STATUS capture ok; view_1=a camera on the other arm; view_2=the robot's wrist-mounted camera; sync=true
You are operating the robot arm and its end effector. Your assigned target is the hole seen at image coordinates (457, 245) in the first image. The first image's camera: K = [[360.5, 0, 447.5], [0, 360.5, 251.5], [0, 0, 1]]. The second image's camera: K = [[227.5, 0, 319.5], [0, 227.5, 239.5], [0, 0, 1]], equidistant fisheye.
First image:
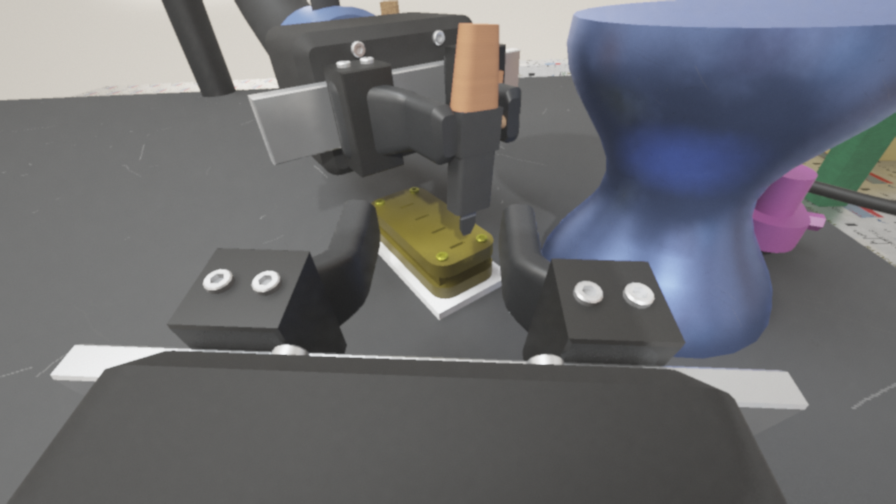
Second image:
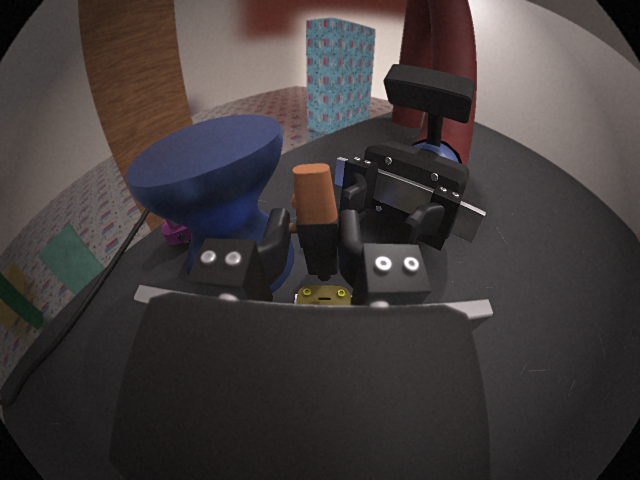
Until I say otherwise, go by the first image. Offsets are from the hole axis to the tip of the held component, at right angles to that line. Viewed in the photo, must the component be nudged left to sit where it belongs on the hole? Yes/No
Yes
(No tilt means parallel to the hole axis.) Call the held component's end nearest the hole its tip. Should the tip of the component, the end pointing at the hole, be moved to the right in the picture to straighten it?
Yes
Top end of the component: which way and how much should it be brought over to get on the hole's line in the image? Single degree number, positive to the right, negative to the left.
-4°
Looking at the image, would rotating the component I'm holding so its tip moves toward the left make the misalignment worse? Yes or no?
Yes
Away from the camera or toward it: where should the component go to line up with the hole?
Away from it
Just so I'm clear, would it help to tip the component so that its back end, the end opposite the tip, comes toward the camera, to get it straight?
Yes
